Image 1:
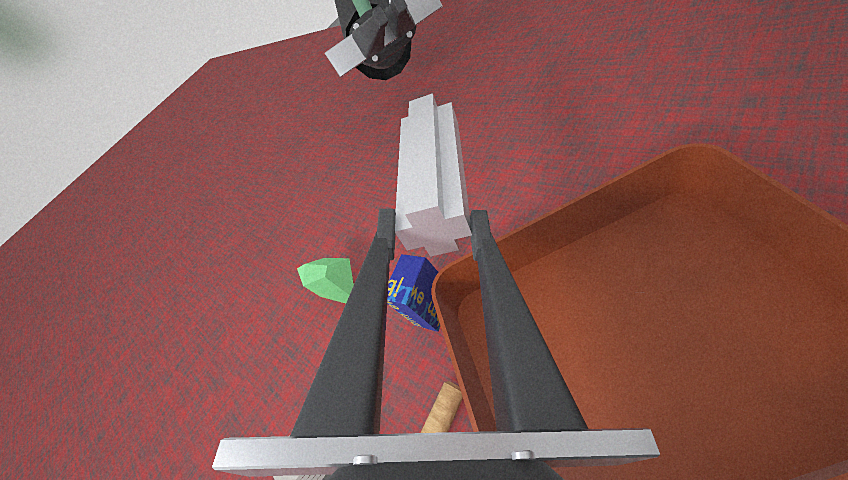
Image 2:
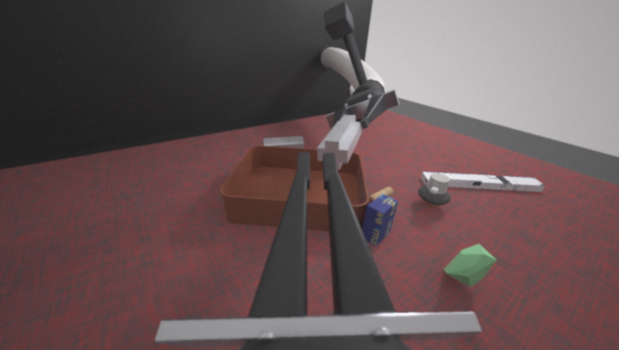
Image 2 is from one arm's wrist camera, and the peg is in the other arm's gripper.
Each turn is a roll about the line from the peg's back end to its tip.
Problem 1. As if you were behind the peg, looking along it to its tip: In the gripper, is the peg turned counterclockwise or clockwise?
counterclockwise

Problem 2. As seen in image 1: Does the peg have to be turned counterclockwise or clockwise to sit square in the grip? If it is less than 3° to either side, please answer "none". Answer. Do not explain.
clockwise

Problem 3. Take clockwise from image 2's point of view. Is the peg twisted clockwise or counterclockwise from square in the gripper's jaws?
clockwise

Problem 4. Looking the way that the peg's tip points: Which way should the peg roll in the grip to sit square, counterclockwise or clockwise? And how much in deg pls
clockwise, 22°

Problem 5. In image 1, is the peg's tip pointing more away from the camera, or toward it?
away
